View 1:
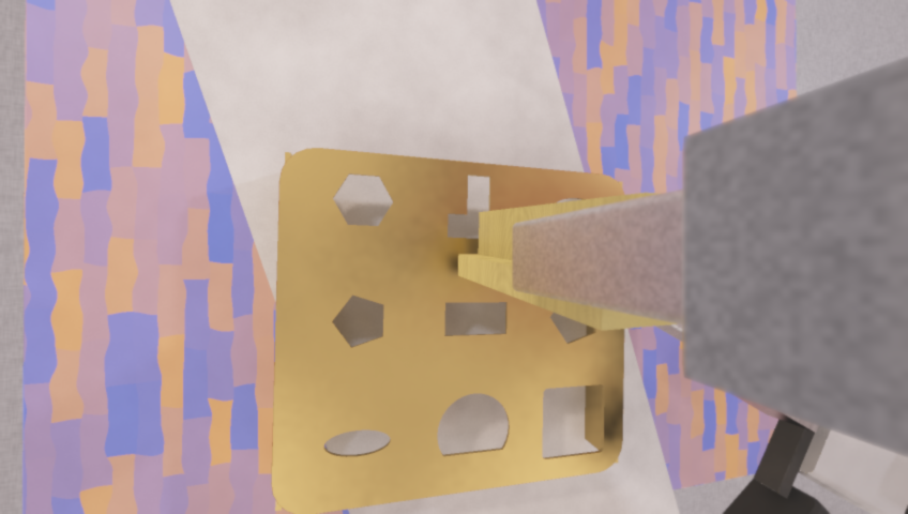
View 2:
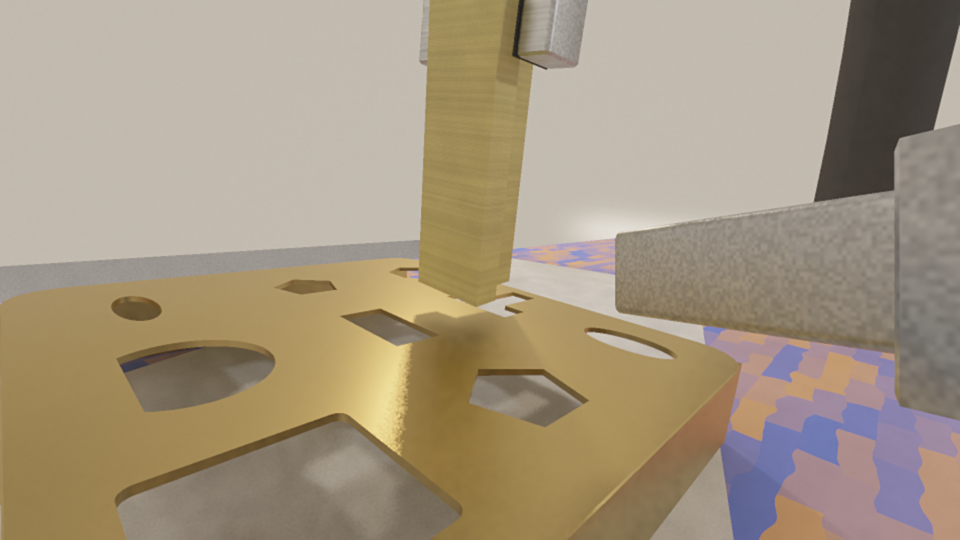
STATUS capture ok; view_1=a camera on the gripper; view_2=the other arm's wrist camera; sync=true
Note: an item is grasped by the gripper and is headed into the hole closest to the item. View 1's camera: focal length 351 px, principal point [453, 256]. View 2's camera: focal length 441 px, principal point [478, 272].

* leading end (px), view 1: [488, 243]
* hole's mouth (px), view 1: [478, 207]
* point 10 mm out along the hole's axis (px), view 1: [484, 204]
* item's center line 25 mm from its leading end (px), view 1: [507, 245]
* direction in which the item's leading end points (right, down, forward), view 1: [-0.31, -0.07, 0.95]
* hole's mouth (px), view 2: [500, 300]
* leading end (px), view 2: [474, 285]
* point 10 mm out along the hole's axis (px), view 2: [502, 281]
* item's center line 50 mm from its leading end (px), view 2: [483, 175]
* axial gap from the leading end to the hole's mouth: 1.14 cm
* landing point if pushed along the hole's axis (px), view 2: [472, 308]
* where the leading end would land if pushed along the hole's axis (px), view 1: [482, 244]

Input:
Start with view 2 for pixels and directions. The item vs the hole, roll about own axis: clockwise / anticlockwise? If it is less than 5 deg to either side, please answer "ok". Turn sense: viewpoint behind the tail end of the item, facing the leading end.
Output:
ok

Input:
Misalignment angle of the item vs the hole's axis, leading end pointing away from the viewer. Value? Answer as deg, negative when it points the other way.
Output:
6

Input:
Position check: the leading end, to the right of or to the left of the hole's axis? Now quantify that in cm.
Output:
left, 1.33 cm

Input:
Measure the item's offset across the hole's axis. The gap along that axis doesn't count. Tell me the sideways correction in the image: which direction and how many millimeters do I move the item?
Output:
Right, 13.3 mm

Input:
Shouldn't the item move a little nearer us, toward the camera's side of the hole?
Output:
No

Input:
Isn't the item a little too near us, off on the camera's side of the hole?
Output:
Yes

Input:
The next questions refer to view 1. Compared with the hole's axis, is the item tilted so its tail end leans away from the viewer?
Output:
yes
